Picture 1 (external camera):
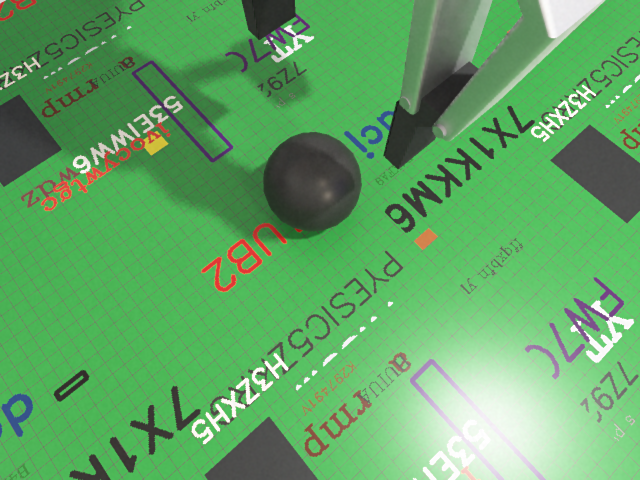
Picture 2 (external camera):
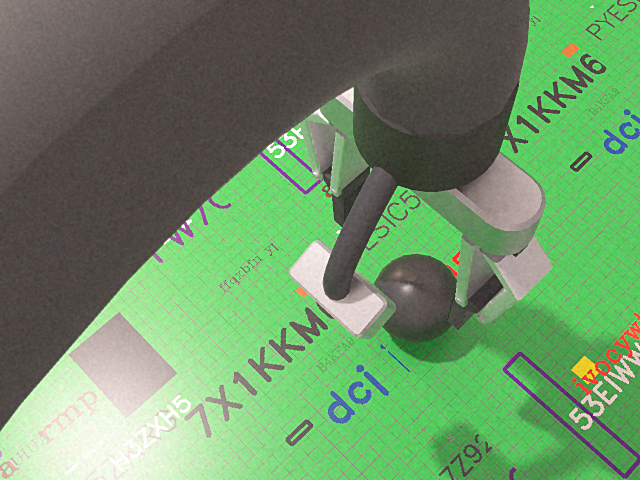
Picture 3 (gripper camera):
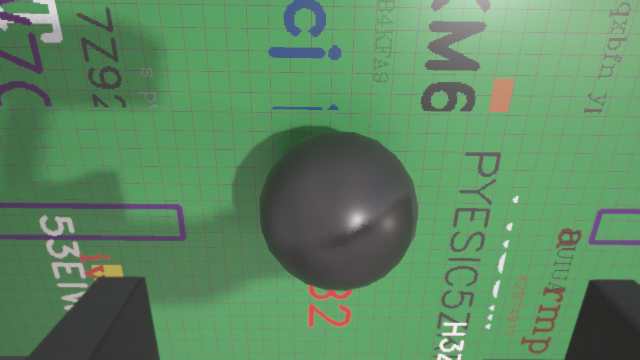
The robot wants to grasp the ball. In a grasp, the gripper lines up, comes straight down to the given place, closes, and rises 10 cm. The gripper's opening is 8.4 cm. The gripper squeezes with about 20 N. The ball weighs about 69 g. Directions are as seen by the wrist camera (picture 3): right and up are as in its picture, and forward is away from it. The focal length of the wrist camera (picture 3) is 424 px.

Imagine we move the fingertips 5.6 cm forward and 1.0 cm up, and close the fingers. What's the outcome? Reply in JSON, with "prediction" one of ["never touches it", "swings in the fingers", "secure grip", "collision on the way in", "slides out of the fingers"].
{"prediction": "slides out of the fingers"}

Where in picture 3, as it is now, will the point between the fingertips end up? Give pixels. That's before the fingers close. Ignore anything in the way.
[348, 236]

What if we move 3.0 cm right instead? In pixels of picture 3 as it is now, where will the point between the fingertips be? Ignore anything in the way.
[515, 325]

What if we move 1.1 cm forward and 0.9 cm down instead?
[360, 349]
